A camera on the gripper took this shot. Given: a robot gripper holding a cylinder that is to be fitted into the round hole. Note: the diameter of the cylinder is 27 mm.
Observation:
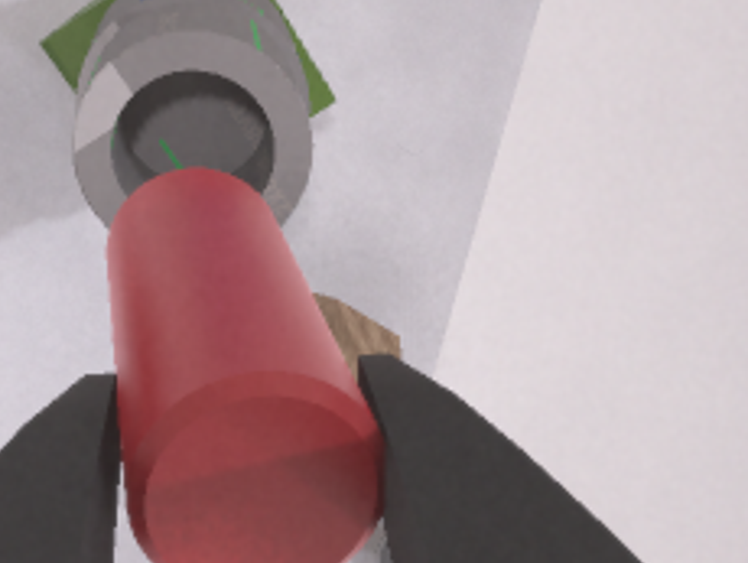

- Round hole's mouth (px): (193, 152)
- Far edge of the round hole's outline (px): (192, 229)
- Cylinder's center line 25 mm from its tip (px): (210, 312)
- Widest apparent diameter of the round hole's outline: 165 px
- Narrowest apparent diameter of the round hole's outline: 158 px
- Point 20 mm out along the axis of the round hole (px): (192, 187)
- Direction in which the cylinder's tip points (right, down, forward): [-0.16, -0.40, 0.90]
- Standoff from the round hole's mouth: 30.4 mm
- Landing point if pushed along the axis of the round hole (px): (193, 187)

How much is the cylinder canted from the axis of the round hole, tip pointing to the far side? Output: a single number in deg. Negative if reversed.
1

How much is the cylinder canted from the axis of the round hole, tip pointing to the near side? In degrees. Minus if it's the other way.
-1

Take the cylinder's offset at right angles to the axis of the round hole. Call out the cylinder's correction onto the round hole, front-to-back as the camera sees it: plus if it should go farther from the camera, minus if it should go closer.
-6.4 mm

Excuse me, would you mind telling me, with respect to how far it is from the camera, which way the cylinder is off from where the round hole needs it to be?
Too far from the camera

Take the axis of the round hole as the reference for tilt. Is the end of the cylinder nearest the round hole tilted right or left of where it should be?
left
